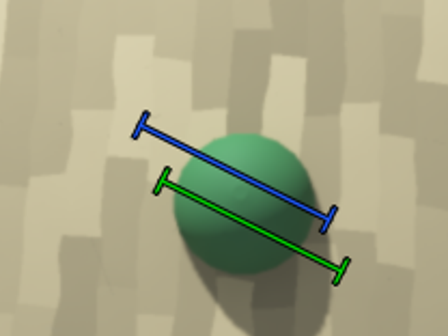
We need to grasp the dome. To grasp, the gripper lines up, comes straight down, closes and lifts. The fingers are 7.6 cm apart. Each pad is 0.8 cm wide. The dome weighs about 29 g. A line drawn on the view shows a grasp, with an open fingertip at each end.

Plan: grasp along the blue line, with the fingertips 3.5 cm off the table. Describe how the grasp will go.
The fingers miss it, and close on air.
